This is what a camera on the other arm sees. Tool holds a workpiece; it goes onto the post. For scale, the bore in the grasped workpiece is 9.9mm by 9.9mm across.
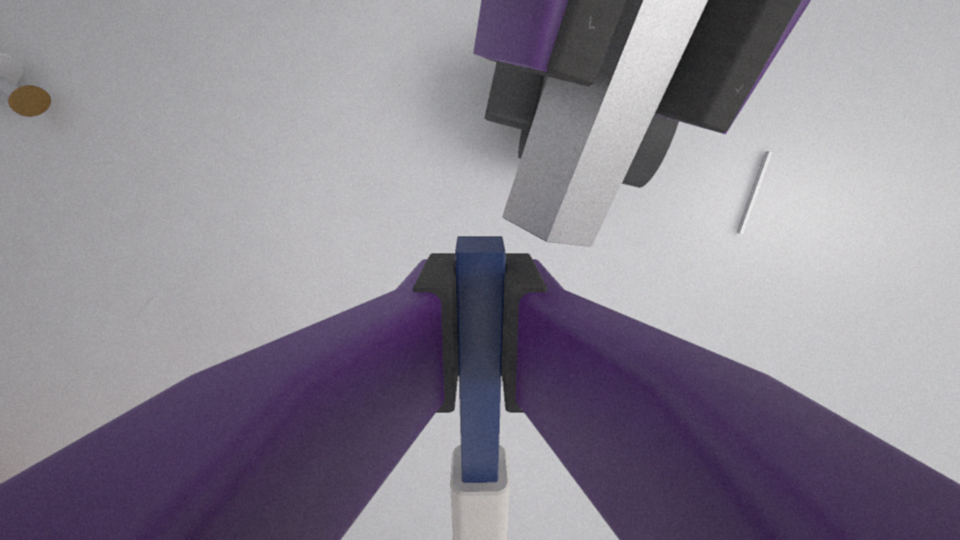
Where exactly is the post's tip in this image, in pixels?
(480, 243)

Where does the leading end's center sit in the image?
(546, 224)

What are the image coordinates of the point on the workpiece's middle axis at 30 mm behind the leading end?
(613, 54)

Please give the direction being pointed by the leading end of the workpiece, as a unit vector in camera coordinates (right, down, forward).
[-0.27, 0.85, 0.46]

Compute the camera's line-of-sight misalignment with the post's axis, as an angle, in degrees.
70°

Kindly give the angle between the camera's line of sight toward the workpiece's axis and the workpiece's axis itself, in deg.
73°

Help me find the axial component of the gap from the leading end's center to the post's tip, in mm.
3.6 mm

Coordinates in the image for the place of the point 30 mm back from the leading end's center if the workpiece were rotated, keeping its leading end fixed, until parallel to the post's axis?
(560, 47)

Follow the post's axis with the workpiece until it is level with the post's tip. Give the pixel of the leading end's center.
(545, 241)

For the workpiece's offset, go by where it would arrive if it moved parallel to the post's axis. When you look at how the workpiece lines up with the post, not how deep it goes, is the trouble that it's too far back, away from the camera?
Yes

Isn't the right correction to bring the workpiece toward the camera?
Yes

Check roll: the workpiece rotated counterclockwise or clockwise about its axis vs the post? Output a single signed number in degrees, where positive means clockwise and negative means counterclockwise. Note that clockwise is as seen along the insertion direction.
10

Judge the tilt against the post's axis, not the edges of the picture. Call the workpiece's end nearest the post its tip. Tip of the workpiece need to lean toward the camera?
Yes

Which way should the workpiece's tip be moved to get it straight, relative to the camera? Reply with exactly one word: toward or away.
toward

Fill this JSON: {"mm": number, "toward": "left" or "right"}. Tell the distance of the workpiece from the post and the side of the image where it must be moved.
{"mm": 12.8, "toward": "left"}

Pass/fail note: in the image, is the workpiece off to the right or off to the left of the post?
Off to the right

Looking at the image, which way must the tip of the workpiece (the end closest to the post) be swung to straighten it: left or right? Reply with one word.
right

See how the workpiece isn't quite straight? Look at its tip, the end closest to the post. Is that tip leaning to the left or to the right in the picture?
Left
